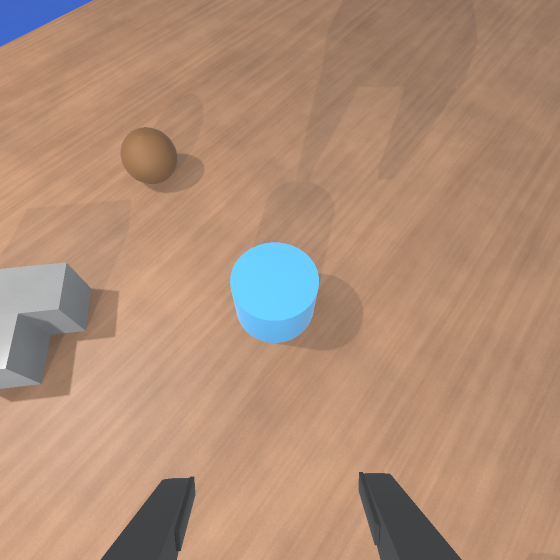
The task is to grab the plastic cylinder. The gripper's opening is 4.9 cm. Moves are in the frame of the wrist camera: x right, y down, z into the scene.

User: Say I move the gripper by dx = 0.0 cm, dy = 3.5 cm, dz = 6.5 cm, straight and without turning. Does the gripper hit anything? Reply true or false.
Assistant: false

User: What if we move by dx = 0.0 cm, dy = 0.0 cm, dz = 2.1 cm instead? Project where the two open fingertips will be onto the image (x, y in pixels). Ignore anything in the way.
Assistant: (208, 452) and (346, 449)
